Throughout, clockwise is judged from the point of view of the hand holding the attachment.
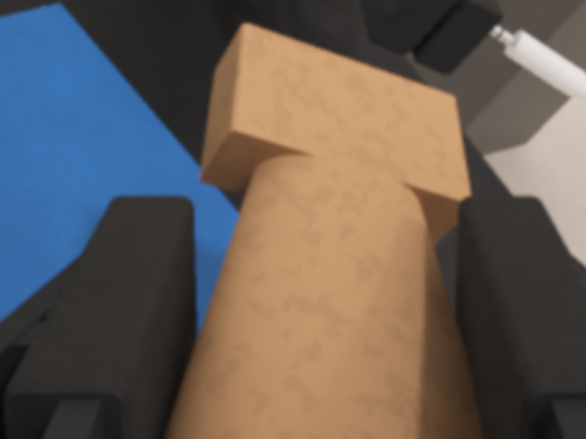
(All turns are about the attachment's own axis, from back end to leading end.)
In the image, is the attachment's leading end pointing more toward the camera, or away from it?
Away

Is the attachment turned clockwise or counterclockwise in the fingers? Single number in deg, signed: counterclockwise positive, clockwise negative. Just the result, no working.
-26
